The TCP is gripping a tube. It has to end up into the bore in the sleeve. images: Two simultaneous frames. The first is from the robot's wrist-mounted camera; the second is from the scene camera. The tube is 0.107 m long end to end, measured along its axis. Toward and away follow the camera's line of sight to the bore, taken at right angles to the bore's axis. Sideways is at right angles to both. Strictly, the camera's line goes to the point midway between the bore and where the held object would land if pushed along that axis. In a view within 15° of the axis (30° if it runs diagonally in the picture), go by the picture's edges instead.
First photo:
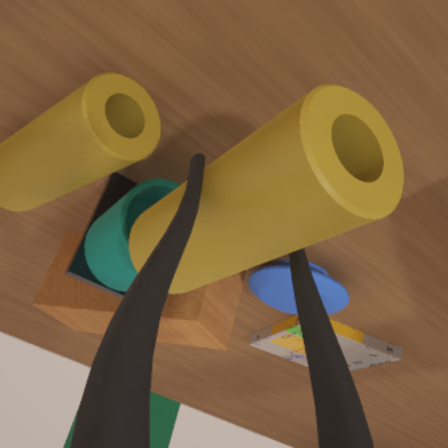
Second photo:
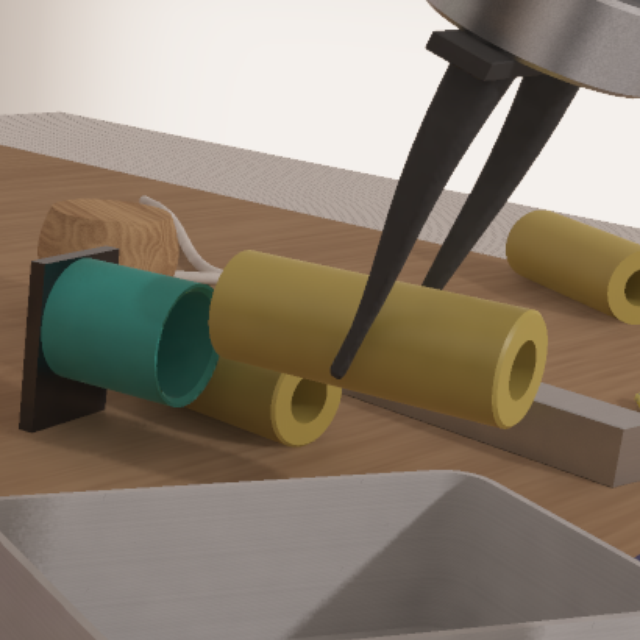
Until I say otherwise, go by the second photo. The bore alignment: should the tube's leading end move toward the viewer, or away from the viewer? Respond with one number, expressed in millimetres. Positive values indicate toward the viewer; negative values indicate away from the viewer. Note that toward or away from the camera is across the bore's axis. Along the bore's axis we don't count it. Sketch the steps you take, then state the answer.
The second photo: leading end at x=239, y=304, bore at x=190, y=345
The first photo: leading end at x=172, y=248, bore at x=166, y=223
Let g be the gap along the axis, d the offset away from the second photo's camera, and s the offset downward in the second photo
s ≈ -18.4 mm
In the second photo it looks 13.2 mm out along the axis: 0.86 g + 0.5 d + 0.01 s = 13.2
In the first photo it looks 10.1 mm across the axis (down is positive): -0.95 d - 0.3 s = 10.1
Solving: g = 18.4 mm, d = -4.8 mm
Final answer: -4.8

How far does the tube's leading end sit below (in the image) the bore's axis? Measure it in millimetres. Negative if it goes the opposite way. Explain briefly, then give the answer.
Leading end at x=239, y=304, bore at x=190, y=345
Gap along the axis ≈ 18.2 mm
Pushed straight in, it lands at x=195, y=294
Its miss has a component of 51.0 px toward the top of the picture
Scale that way ≈ 2.77 px/mm
Offset = 51.0 / 2.77 = 18.4 mm
Final answer: -18.4

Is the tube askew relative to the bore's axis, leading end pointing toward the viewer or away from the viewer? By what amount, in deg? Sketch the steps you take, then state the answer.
Leading end at x=239, y=304
50 mm back along its center line: x=364, y=333
If it were straight, that would be at x=365, y=333
The difference has a component of 0.5 px toward the viewer
At about 1.27 px/mm, that's 0.5 / 1.27 = 0.4 mm
Its rear end leans asin(0.4 / 50) = 0° that way
Final answer: 0 deg
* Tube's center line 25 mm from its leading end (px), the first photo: x=201, y=232
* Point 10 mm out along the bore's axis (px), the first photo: x=176, y=217
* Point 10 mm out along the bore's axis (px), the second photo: x=213, y=351
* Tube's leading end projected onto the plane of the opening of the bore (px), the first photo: x=153, y=258

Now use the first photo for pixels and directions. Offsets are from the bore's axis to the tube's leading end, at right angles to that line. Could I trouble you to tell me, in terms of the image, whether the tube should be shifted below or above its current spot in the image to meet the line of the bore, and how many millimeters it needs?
Above, 10.8 mm

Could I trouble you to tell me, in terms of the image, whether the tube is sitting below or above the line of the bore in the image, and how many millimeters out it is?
Below, 10.8 mm

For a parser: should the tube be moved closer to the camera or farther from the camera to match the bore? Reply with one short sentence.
It should be moved farther from the camera.

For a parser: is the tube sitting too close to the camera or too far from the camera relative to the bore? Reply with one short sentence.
It is too close to the camera.

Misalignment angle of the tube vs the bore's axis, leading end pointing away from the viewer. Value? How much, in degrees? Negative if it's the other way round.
0
